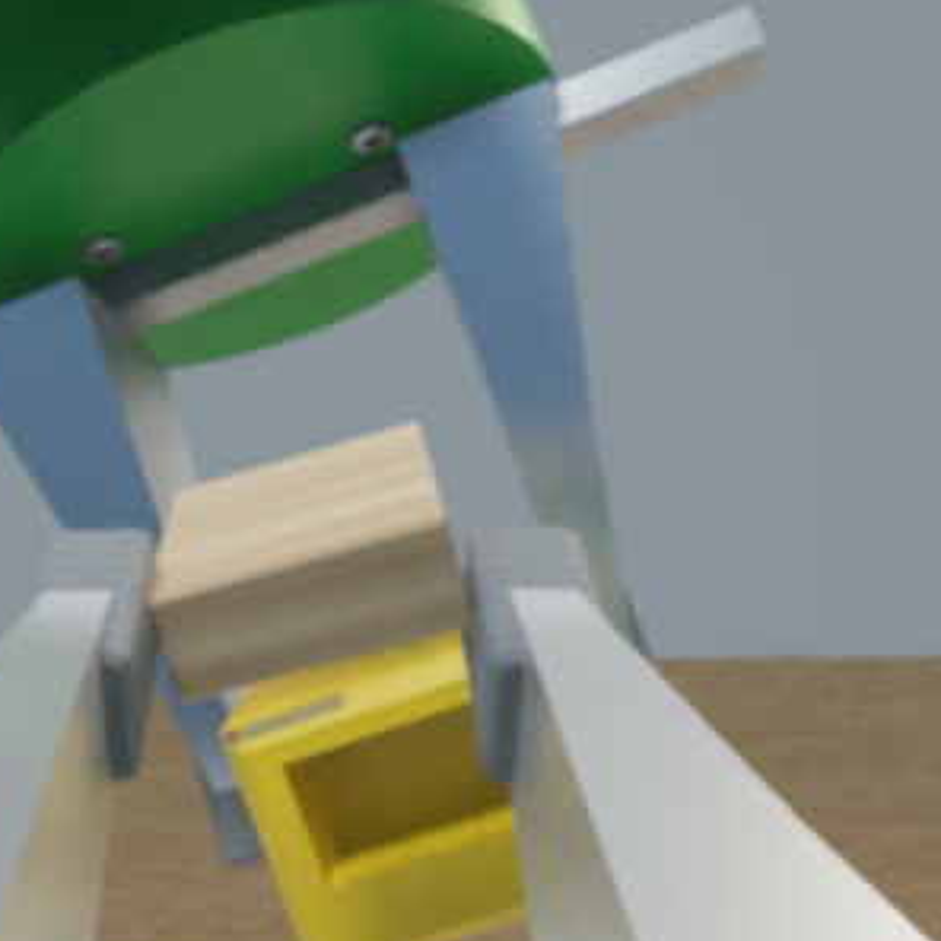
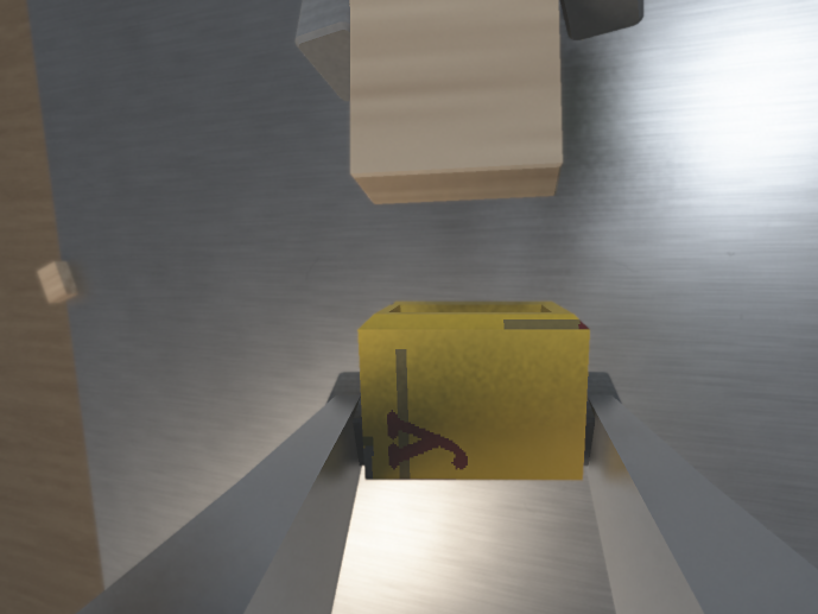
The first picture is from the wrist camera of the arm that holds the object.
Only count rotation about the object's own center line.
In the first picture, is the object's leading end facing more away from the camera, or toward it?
away

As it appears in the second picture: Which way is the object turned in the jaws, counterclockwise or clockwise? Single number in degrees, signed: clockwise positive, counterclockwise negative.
17

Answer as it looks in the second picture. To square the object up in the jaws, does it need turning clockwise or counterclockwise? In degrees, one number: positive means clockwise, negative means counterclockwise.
-17

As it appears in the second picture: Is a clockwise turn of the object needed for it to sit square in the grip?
no

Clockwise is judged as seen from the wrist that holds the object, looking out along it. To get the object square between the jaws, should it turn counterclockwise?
no
